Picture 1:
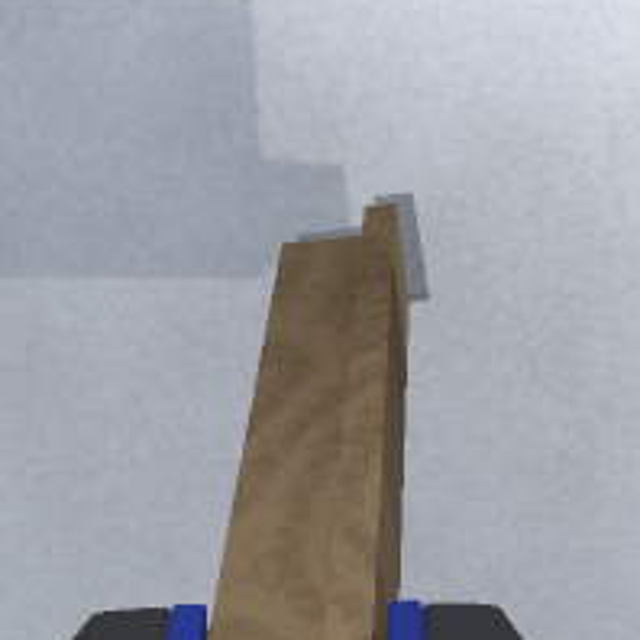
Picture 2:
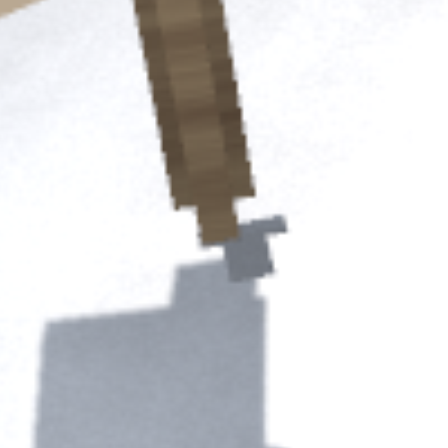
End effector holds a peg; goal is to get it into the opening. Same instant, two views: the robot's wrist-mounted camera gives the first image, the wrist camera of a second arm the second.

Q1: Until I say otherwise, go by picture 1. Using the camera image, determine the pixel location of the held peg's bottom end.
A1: (344, 260)
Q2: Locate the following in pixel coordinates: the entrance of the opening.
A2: (361, 255)
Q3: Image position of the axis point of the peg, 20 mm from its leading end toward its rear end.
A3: (329, 388)
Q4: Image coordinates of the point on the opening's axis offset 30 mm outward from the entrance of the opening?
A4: (343, 451)
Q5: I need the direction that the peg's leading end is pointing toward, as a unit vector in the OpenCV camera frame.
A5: [-0.01, -0.36, 0.93]
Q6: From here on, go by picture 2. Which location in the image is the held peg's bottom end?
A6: (217, 217)
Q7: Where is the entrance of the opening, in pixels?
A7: (246, 250)
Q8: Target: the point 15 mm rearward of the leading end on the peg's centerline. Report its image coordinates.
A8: (197, 110)
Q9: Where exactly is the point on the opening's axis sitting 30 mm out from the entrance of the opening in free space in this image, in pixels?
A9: (208, 34)
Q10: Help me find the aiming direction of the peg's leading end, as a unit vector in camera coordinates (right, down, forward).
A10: [0.04, 0.78, 0.63]
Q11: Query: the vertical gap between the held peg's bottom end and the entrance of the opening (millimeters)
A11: 6.1
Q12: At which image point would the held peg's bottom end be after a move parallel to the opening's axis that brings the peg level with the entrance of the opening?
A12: (225, 259)
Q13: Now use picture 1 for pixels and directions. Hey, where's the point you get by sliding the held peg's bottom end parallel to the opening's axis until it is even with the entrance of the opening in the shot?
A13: (347, 227)
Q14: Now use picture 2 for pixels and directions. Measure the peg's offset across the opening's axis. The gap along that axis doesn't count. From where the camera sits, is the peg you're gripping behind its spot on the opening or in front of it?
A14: In front
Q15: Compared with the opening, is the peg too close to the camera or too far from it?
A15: Too close
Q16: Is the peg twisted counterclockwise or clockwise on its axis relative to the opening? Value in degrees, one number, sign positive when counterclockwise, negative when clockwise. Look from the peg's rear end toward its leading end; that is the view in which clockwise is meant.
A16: -1.8
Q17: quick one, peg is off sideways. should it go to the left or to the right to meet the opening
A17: to the right
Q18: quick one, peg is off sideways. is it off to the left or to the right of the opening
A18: to the left
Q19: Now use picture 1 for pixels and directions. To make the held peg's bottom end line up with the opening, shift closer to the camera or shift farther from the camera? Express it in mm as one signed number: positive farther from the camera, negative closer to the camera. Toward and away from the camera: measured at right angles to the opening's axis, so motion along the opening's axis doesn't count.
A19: +2.3
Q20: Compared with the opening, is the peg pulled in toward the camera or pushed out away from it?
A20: Pulled in
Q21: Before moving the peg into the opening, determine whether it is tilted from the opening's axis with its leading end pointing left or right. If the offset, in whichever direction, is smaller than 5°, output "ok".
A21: ok
